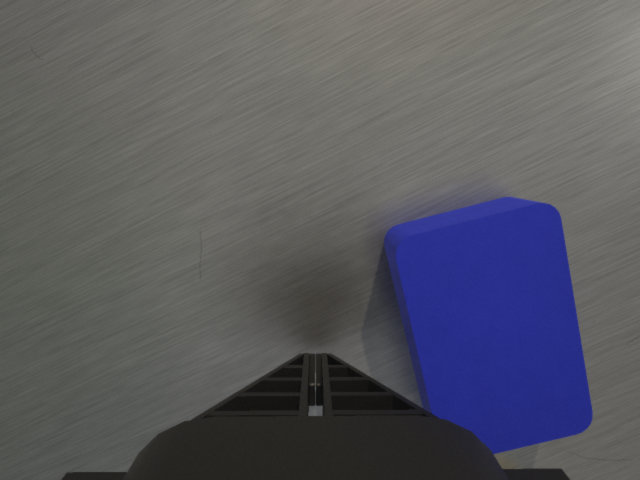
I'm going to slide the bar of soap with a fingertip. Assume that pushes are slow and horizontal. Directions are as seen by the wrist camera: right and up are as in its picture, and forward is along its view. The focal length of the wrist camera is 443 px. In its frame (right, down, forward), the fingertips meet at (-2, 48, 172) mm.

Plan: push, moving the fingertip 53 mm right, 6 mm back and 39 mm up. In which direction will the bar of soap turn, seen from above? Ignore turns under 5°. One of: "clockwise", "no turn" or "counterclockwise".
clockwise

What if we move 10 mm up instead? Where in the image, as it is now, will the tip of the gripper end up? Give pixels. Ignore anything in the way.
(315, 338)
